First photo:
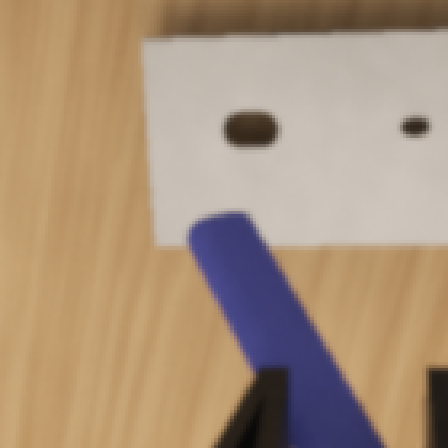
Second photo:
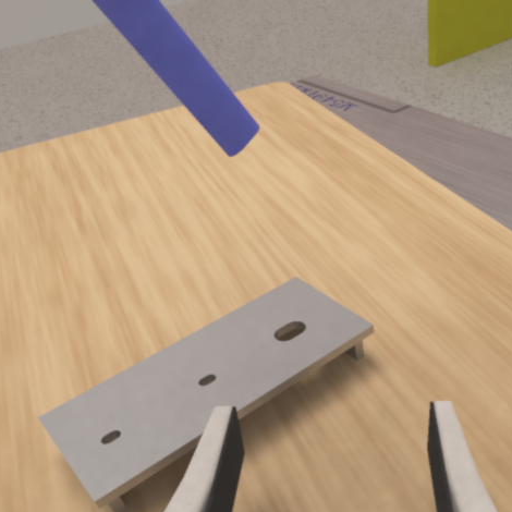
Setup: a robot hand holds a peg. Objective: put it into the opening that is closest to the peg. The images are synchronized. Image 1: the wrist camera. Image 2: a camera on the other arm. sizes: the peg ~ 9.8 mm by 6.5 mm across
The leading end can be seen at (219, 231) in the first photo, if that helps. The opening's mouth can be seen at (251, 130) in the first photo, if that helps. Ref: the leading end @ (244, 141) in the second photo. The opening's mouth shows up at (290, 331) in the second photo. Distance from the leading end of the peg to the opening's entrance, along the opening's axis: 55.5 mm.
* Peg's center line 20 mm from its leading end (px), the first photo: (267, 319)
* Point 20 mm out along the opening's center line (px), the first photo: (239, 163)
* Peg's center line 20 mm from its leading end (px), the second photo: (176, 60)
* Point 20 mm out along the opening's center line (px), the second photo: (276, 273)
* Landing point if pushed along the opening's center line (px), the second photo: (289, 334)
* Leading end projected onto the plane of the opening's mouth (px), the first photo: (256, 124)
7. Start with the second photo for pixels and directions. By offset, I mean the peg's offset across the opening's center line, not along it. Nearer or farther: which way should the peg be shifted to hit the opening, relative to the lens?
Farther
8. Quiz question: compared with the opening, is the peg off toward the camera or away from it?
Toward it
